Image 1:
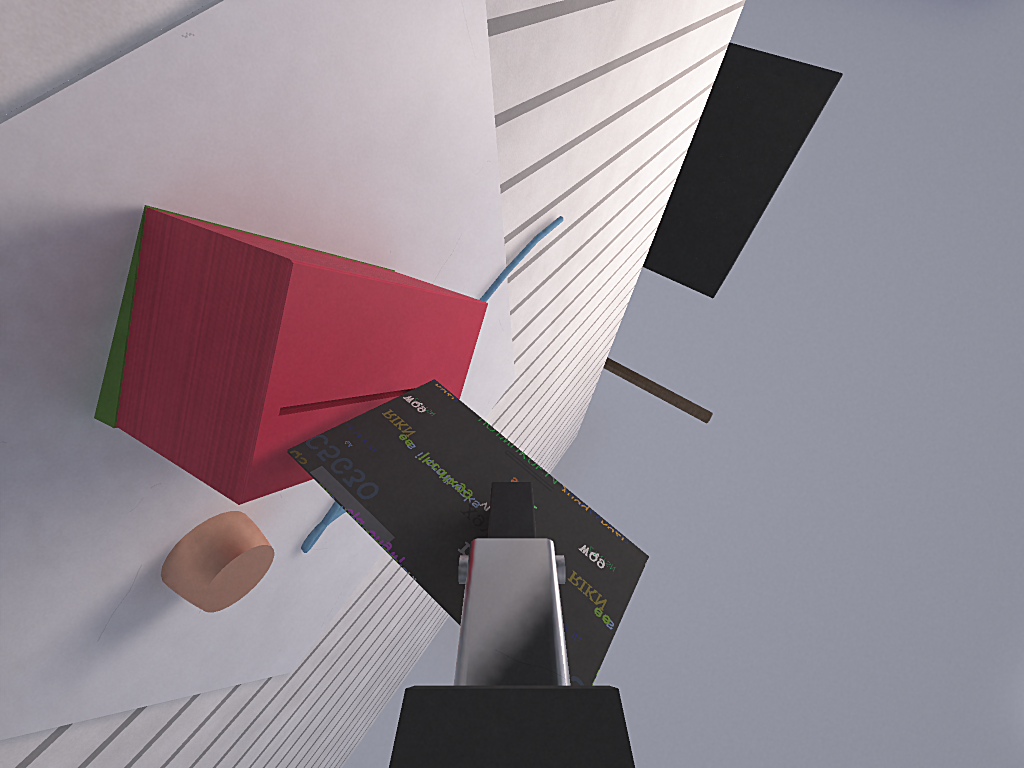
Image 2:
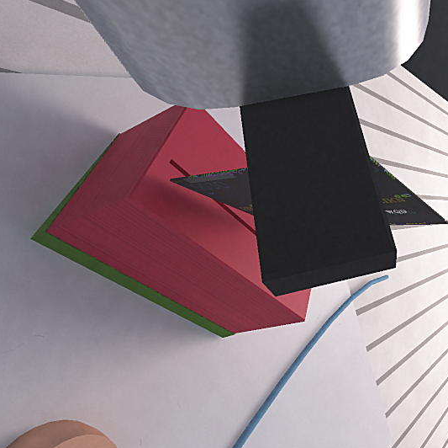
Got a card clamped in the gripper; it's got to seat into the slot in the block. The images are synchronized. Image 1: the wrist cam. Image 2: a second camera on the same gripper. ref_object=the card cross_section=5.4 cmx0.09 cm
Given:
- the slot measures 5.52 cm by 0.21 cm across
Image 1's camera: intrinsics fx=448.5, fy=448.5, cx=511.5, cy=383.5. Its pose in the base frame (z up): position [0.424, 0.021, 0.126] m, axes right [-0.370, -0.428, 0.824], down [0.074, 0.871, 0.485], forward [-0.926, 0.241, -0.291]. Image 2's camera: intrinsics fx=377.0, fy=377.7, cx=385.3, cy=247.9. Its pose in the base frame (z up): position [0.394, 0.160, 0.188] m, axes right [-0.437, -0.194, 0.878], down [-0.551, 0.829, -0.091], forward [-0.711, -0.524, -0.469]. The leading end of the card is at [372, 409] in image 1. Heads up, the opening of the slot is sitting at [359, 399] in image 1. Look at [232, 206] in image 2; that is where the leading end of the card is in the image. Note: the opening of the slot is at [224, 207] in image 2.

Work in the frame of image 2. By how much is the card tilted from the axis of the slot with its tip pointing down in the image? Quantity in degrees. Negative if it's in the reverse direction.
-9

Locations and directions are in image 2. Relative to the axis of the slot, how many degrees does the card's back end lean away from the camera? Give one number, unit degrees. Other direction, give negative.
-13

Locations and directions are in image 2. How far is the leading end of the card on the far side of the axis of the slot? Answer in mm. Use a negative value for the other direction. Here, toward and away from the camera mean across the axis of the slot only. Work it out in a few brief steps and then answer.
Image 2: tip at [232, 206], slot at [224, 207]
Image 1: tip at [372, 409], slot at [359, 399]
Let g be the gap along the axis, d the offset away from image 2's camera, and s the offset downward in image 2
s ≈ 0.7 mm
In image 2 it looks 3.0 mm out along the axis: 0.73 g + 0.68 d = 3.0
In image 1 it looks 1.1 mm across the axis (down is positive): -0.97 d + 0.23 s = 1.1
Solving: g = 5.0 mm, d = -1.0 mm
So: -1.0

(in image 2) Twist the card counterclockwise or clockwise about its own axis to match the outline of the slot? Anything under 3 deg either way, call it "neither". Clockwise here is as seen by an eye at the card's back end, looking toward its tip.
clockwise

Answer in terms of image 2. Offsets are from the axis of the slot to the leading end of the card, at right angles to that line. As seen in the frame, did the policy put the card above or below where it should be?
Below

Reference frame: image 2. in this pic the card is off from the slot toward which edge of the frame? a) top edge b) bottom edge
b
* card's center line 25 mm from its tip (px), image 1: [434, 465]
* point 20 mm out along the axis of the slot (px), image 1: [415, 425]
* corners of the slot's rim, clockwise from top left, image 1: [281, 407], [414, 388], [412, 393], [279, 415]
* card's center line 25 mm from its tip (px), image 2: [273, 203]
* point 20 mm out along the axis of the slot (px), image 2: [261, 194]
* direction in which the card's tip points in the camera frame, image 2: [-0.85, -0.02, 0.53]
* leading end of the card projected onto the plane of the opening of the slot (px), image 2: [224, 209]
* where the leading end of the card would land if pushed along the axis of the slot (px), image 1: [359, 403]

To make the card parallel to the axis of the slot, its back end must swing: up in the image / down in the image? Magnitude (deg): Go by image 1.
15 deg up

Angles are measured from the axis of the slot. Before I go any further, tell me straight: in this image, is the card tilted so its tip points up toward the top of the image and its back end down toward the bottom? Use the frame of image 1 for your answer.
Yes
